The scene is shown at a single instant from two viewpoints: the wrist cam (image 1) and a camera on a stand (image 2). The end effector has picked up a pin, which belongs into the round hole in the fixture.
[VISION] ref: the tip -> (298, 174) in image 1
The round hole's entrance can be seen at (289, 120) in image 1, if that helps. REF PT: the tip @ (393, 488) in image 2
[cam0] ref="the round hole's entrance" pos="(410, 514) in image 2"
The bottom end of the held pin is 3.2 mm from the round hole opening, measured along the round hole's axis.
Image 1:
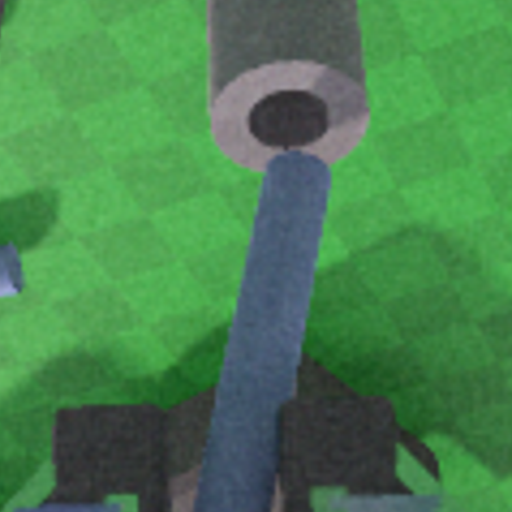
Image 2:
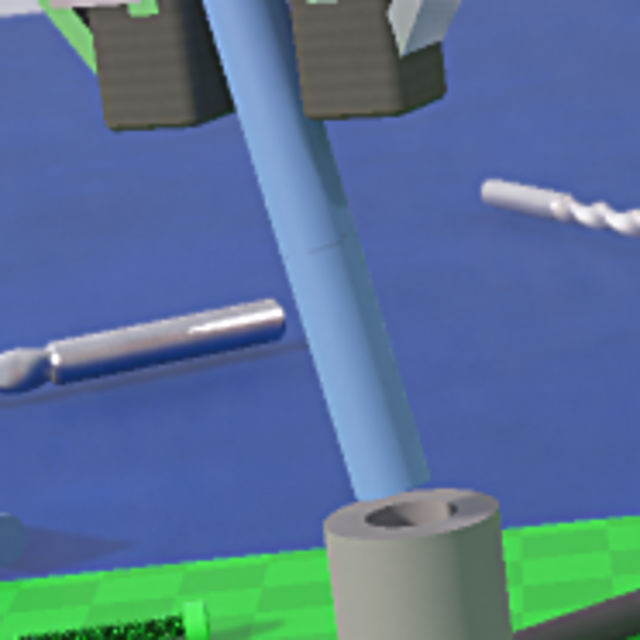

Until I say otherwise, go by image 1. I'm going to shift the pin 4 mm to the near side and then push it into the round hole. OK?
No. Tilt the pin's back end 11.2° right, pivoting on its tip. Then make that move, and guide it straight in.

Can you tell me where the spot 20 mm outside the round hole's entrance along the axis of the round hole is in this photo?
(301, 291)

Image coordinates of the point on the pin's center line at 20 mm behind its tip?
(264, 347)

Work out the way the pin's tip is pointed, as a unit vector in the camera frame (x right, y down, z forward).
[0.21, -0.79, 0.57]

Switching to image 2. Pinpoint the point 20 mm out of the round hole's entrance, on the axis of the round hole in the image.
(381, 269)

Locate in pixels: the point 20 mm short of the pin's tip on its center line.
(319, 244)

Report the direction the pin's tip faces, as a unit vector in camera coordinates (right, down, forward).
[0.29, 0.92, 0.26]

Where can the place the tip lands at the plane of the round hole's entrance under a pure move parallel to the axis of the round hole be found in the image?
(398, 527)

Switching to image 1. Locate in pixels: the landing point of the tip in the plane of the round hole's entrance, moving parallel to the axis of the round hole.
(296, 148)

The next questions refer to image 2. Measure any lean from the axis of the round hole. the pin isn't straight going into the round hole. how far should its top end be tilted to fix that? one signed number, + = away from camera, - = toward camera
-5.0°

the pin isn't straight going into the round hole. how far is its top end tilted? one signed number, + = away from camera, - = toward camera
+5.0°

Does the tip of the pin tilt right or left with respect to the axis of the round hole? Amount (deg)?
right, 10.0°

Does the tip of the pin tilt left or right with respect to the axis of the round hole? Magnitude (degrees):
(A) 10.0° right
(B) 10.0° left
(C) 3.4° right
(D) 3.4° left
A
